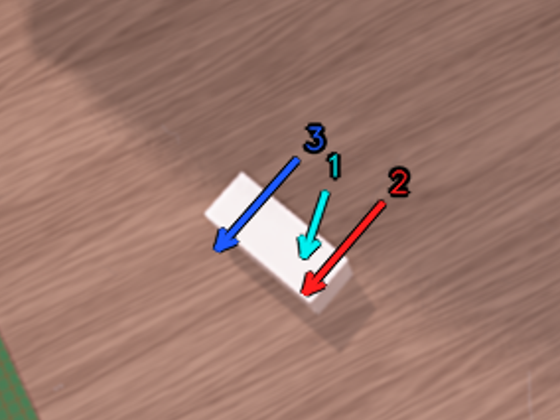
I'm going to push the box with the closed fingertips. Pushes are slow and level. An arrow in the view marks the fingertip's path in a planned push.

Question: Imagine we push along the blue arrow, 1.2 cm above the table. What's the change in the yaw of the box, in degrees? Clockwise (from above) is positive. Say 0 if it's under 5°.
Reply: -58
